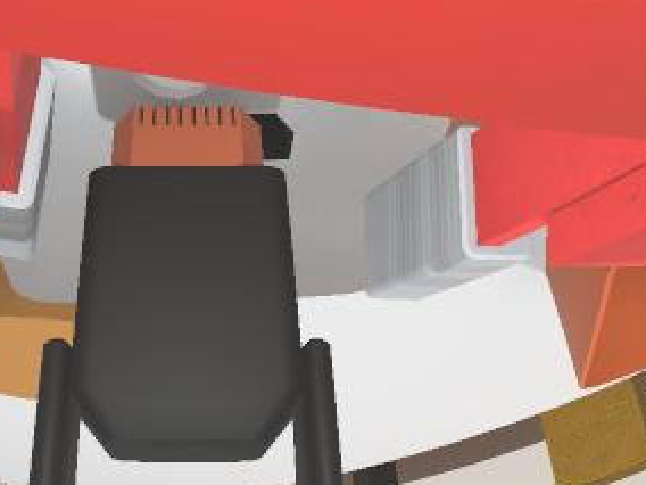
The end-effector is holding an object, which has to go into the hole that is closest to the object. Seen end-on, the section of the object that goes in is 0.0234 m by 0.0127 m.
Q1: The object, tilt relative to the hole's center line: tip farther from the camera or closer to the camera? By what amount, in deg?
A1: 0°
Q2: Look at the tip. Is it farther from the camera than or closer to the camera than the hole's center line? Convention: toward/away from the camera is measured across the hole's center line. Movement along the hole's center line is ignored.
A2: Closer
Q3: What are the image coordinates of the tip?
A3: [187, 130]
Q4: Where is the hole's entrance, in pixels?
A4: [223, 139]
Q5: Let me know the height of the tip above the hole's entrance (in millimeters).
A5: 1.8 mm
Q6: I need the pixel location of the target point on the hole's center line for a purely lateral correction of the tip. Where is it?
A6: [224, 147]
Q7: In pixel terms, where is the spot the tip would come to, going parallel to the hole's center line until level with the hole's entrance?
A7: [186, 121]
